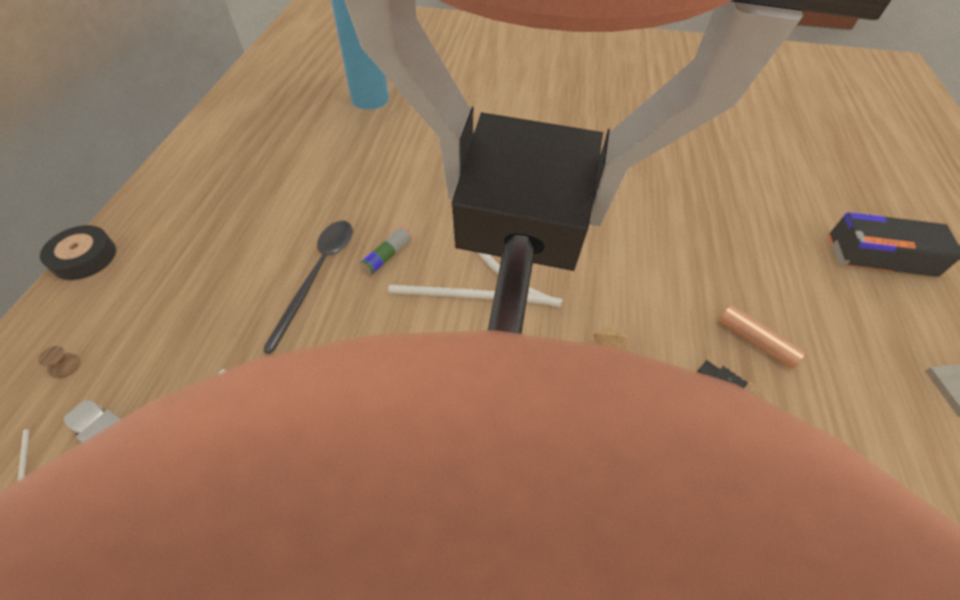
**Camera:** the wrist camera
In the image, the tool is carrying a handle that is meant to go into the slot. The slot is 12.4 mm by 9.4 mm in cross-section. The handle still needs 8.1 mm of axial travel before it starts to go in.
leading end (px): (520, 239)
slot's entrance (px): (524, 244)
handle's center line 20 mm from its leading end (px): (509, 305)
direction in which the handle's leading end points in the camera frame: [0.18, -0.87, 0.46]
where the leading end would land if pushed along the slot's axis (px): (526, 215)
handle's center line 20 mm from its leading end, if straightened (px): (505, 304)

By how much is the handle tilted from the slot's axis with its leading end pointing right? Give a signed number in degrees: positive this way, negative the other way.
-3

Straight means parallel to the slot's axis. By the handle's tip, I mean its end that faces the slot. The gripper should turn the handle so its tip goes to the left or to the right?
So the tip goes to the right.

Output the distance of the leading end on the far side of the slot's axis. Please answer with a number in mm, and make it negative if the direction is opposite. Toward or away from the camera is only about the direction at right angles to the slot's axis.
-14

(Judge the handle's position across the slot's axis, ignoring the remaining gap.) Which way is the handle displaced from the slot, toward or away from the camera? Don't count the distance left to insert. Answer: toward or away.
toward
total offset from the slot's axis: 14 mm
